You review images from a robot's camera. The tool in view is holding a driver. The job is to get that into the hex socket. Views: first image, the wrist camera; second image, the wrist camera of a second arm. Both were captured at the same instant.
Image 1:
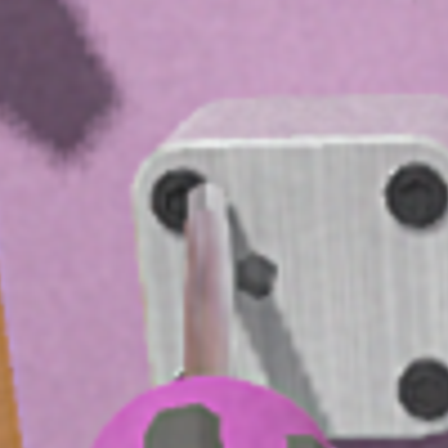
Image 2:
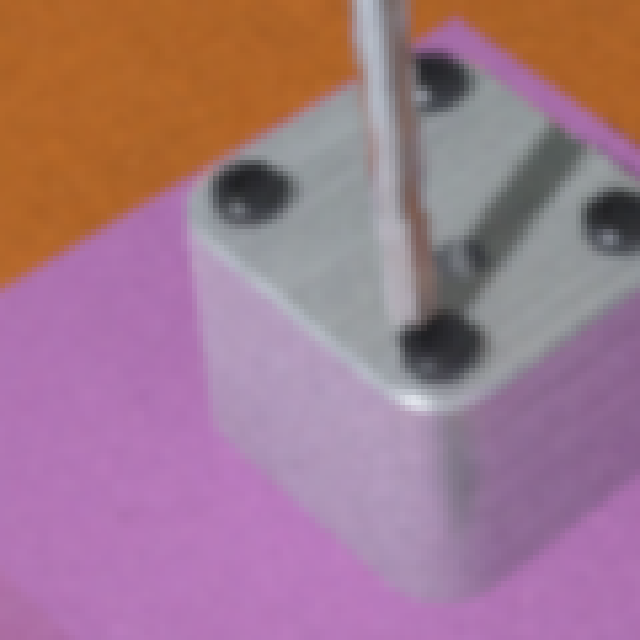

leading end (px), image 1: (207, 201)
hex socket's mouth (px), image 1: (256, 276)
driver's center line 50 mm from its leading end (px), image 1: (210, 382)
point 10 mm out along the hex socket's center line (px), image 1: (240, 301)
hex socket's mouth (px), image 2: (459, 258)
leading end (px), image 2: (413, 310)
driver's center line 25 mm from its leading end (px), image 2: (381, 32)
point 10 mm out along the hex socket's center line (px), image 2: (458, 169)
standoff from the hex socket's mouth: 2.9 mm
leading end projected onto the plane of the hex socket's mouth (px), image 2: (414, 335)
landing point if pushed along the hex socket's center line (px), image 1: (212, 195)
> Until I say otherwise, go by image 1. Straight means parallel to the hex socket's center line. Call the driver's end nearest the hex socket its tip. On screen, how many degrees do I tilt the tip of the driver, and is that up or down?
4°, down
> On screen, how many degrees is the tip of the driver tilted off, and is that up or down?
4°, up
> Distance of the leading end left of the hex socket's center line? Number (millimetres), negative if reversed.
3.9
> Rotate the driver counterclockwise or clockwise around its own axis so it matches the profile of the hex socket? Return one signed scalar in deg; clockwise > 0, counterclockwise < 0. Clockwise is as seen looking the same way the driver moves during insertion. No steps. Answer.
0
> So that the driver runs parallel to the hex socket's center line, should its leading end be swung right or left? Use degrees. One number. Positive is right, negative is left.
10
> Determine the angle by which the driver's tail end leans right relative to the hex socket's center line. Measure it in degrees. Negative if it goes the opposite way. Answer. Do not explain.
10
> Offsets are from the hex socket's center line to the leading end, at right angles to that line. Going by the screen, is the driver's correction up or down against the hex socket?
The correction is down on the screen.
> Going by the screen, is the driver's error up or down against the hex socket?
The error is up on the screen.
